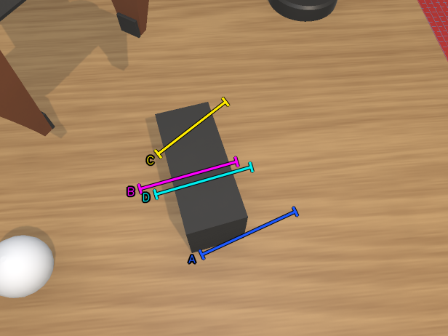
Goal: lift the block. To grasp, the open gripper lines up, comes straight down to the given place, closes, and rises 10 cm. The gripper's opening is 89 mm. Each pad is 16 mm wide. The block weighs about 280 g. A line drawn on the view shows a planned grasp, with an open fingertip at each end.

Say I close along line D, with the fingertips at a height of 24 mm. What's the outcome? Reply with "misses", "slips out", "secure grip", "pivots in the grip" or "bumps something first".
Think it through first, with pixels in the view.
Open fingertips: [155, 194] and [251, 167]
Way in: clear.
The fingers overlap it by 33 mm from their tips.
Width at the pads: 47 mm
Once gripped, the pads press on it head-on.
Weight: about 280 g
Center of mass: [200, 177], 3 mm horizontally from the middle of where it's gripped
The pads can hold that.
Answer: secure grip
